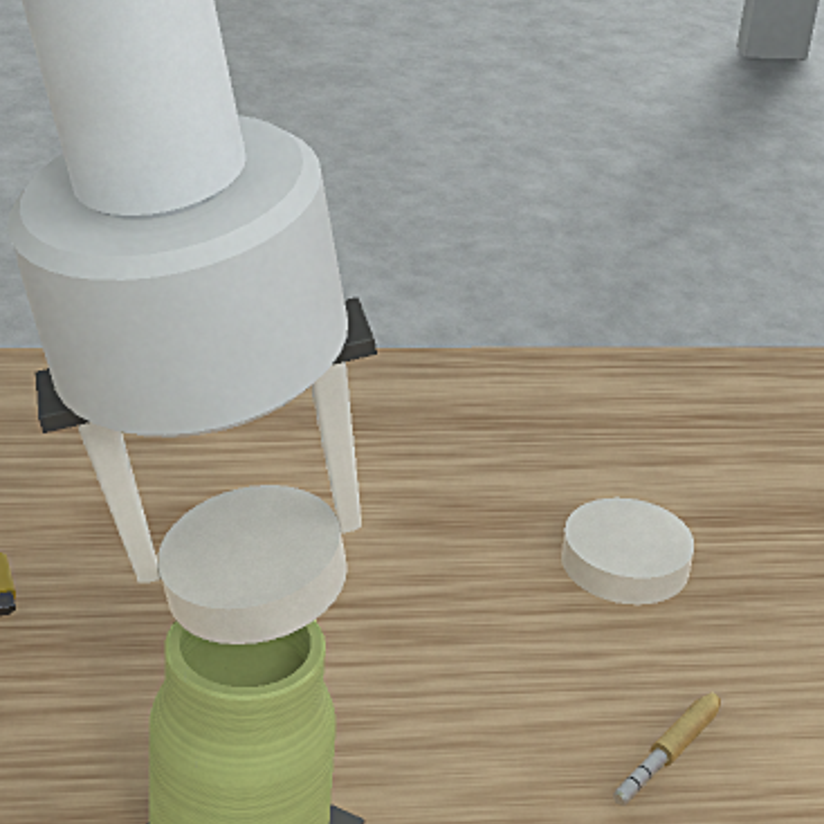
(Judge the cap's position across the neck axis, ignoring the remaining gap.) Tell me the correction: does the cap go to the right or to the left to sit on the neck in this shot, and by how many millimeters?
To the left, 3.0 millimeters
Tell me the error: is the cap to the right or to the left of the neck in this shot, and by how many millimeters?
To the right, 3.0 millimeters
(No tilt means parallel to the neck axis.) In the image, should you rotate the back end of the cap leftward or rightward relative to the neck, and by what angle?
Rightward, 11.7°
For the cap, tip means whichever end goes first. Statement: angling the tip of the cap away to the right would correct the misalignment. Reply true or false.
false
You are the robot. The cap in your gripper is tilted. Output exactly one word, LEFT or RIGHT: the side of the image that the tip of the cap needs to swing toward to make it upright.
LEFT
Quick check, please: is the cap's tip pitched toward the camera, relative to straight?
No
